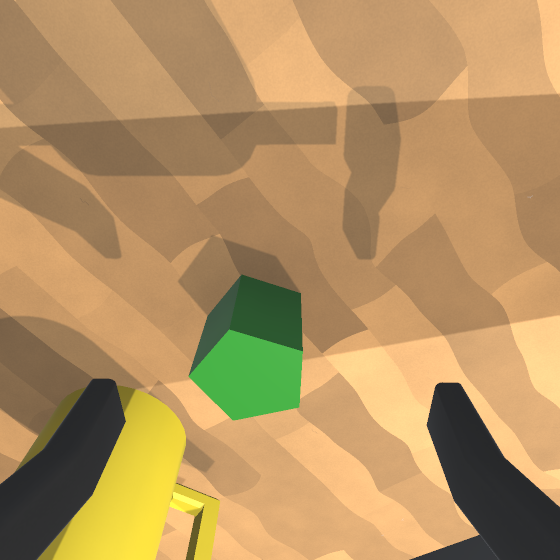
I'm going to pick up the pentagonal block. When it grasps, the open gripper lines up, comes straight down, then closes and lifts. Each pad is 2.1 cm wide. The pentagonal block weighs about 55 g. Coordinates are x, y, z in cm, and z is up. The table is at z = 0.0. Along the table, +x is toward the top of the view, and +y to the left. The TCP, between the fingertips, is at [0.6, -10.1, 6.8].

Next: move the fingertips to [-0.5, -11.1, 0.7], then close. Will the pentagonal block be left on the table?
No.

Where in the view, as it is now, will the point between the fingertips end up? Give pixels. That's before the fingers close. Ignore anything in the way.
[299, 326]
